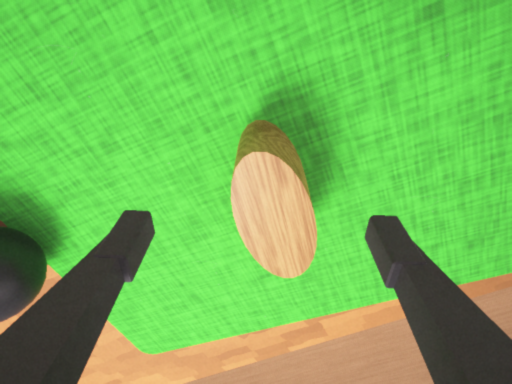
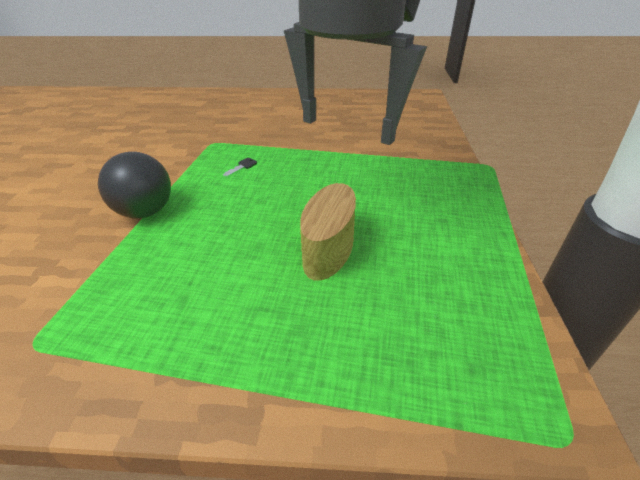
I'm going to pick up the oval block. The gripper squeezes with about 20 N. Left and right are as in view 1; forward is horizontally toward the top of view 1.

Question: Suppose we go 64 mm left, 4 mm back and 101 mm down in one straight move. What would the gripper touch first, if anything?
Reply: The oval block
